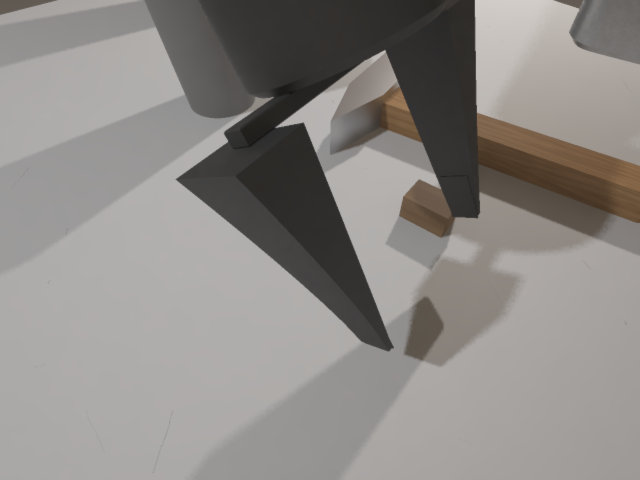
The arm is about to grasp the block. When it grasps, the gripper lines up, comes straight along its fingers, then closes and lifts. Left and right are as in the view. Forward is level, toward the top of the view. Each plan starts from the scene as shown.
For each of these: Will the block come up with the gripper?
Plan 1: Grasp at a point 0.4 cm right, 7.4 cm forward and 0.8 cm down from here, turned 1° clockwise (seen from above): No.
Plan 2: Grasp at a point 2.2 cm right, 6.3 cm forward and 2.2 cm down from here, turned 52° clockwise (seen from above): Yes.
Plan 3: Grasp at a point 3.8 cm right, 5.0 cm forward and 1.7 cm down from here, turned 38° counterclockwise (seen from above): No.
